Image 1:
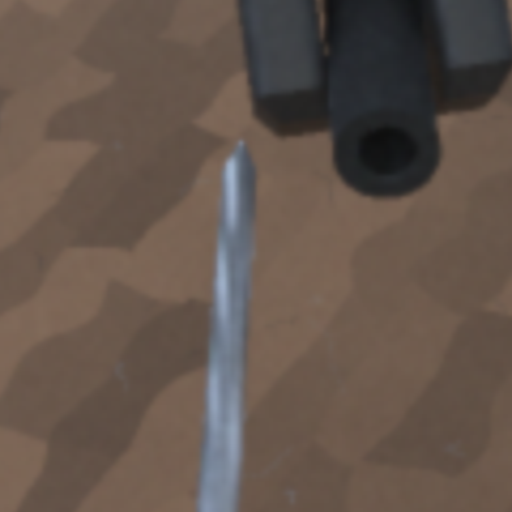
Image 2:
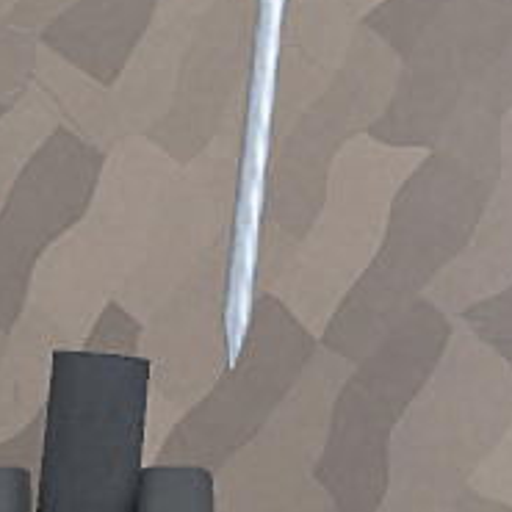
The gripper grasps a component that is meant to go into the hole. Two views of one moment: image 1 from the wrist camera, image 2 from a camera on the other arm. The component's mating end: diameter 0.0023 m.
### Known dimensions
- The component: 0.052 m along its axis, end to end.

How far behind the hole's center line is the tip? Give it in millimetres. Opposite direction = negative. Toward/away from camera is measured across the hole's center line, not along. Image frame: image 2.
-2.0
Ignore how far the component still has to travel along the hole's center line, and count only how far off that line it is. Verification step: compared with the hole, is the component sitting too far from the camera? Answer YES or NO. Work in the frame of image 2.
NO
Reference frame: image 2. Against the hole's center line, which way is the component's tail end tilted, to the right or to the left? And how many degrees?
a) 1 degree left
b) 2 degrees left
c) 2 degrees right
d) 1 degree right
c
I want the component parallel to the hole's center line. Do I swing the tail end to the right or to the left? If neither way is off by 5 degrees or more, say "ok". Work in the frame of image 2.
ok
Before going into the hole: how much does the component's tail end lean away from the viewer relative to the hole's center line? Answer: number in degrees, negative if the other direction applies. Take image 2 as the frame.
1
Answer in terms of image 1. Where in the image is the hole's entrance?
x=387, y=154
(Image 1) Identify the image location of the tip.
x=242, y=142
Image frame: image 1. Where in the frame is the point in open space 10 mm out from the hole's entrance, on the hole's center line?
x=396, y=242
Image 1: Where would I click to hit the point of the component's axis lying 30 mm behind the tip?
x=221, y=461
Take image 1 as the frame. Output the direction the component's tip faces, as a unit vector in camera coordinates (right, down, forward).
[0.03, -0.42, 0.91]
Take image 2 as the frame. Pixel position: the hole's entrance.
x=101, y=355
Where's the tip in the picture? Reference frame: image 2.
x=231, y=367
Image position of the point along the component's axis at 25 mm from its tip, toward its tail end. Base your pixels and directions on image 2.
x=266, y=45
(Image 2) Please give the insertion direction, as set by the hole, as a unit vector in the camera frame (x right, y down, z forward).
[-0.09, 0.96, -0.25]
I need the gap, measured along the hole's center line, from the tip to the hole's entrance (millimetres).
0.2 mm
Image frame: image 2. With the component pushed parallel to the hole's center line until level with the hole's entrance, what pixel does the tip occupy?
x=231, y=369
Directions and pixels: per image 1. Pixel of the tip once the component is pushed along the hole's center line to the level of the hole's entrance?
x=242, y=141
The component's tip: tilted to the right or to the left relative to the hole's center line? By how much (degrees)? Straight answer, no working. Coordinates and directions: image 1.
right, 2 degrees
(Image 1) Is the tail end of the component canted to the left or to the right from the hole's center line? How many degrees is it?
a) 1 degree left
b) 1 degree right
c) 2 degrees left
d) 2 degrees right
c
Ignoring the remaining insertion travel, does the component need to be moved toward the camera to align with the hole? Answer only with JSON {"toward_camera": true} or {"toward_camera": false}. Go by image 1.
{"toward_camera": false}
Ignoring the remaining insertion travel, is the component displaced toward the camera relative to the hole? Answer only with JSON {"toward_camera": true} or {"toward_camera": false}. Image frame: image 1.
{"toward_camera": true}
